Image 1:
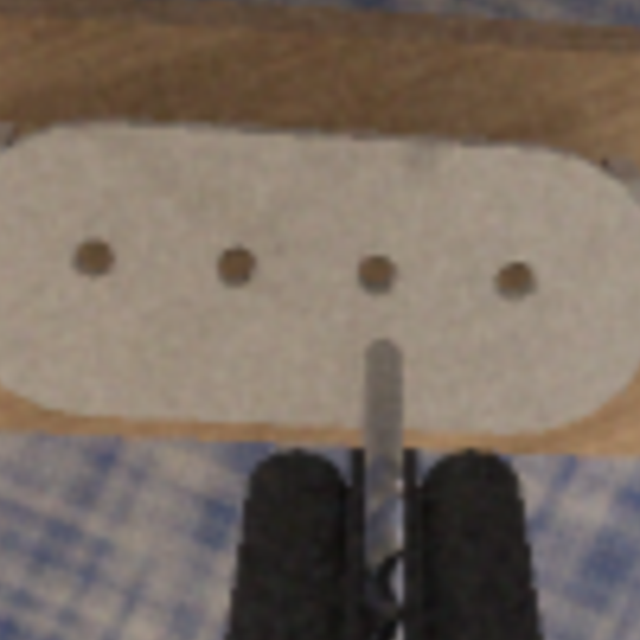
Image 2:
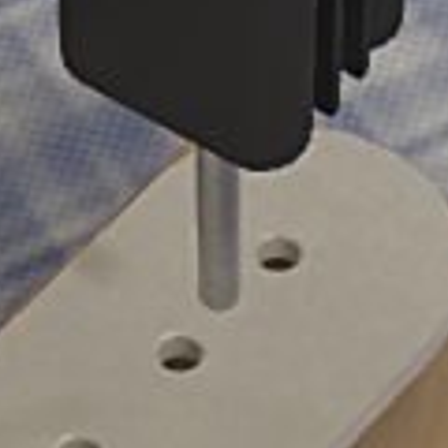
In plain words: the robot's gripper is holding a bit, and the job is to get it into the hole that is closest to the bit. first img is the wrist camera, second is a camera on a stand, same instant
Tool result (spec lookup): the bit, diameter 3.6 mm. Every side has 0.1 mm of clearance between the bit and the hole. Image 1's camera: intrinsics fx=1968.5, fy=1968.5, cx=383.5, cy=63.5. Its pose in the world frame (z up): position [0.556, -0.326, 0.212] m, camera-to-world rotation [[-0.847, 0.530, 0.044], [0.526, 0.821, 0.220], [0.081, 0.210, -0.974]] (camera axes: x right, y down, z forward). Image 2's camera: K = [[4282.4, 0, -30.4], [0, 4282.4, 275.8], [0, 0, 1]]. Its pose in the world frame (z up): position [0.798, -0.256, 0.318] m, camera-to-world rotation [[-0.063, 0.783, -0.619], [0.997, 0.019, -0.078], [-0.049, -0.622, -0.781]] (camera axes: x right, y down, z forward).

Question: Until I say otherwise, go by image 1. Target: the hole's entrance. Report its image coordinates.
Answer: (377, 274)
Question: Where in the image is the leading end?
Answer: (383, 355)
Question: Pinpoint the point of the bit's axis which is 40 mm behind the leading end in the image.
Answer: (382, 578)
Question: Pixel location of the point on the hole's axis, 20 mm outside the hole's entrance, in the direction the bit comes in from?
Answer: (394, 345)
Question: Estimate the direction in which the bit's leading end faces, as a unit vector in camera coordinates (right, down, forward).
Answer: [0.00, -0.26, 0.96]
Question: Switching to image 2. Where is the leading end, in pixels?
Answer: (219, 295)
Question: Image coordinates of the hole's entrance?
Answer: (179, 351)
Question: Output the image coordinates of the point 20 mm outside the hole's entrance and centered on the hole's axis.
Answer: (177, 201)
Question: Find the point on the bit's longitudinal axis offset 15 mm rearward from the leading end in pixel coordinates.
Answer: (219, 194)
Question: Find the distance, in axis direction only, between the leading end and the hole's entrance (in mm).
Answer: 11 mm
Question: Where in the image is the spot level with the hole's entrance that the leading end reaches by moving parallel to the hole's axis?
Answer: (219, 375)
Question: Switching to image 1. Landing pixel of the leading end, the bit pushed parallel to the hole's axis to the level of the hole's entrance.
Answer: (374, 316)
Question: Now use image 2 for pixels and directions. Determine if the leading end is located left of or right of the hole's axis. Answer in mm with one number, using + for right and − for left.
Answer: 3
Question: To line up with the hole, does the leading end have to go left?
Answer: Yes
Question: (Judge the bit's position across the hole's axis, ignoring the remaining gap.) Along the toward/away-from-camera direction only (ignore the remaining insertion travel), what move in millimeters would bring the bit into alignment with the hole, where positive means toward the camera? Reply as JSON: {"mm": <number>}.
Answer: {"mm": -3}
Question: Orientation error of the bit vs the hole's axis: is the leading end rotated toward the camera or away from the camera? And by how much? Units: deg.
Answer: Away, 6°
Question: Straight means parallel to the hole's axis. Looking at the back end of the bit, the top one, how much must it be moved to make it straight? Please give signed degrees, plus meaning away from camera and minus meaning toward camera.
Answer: +6°
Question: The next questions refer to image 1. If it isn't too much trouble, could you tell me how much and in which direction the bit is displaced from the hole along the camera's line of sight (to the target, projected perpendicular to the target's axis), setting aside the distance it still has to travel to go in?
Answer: 4 mm away from the camera
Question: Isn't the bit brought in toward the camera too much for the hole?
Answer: No
